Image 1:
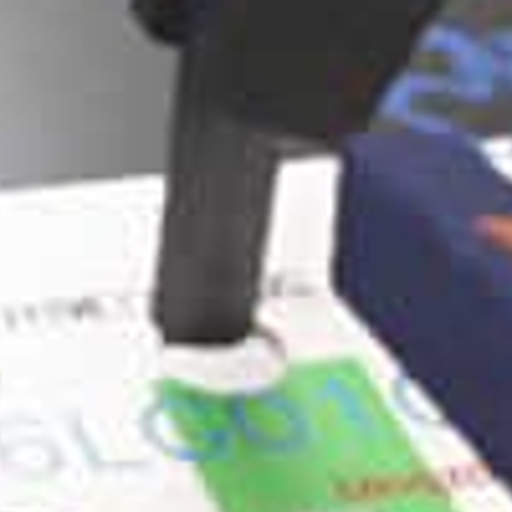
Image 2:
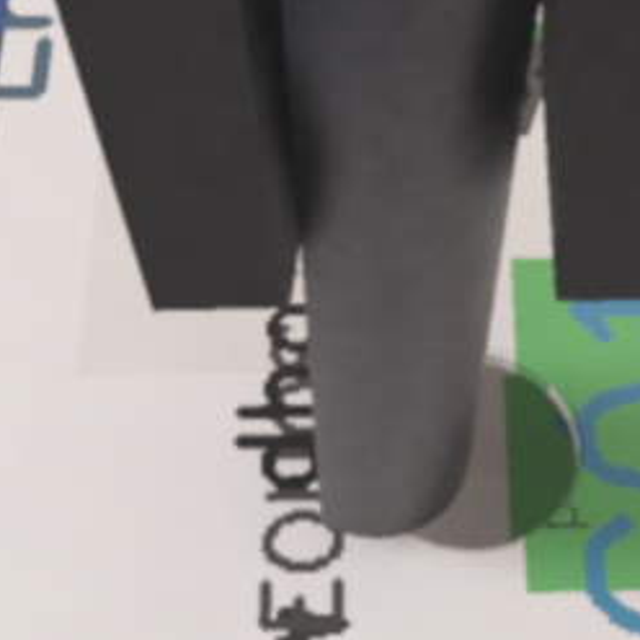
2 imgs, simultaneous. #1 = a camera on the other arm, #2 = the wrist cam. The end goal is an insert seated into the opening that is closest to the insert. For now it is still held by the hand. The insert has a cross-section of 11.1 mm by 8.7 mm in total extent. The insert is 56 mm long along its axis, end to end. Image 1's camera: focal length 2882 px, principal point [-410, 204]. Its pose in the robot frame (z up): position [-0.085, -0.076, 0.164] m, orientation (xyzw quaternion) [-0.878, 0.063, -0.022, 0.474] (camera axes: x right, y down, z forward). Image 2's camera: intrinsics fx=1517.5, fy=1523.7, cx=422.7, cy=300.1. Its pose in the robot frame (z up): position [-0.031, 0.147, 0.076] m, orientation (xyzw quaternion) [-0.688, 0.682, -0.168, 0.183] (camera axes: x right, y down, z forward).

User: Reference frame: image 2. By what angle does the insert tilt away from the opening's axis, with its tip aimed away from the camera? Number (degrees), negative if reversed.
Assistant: 0
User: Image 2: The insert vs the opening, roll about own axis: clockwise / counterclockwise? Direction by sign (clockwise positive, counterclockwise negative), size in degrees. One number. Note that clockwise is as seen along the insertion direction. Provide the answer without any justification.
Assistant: 1
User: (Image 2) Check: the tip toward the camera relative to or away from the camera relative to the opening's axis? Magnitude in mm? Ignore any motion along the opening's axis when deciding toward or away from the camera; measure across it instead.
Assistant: 0.2 mm toward
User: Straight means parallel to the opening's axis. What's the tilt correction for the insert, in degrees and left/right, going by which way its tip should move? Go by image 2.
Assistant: 3° right
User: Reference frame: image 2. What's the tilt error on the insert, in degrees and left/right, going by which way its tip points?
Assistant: 3° left
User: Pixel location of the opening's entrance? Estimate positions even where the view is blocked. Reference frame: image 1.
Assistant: [223, 352]
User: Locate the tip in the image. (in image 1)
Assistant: [202, 316]
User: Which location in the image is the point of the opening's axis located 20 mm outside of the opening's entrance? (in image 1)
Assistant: [244, 183]
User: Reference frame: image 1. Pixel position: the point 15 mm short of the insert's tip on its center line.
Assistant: [219, 196]
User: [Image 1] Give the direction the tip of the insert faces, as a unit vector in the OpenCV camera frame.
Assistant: [0.02, 0.81, 0.59]
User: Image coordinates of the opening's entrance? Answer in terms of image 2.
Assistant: [472, 445]
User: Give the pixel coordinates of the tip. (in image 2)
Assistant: [377, 449]
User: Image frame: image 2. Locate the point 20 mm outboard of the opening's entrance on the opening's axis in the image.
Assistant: [476, 279]
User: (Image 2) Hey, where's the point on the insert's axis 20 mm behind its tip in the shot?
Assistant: [379, 283]
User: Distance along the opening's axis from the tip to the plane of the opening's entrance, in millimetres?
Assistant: 0.4 mm
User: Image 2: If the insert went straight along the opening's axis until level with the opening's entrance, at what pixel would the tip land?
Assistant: [377, 452]
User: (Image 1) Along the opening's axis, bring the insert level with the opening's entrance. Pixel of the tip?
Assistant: [201, 320]
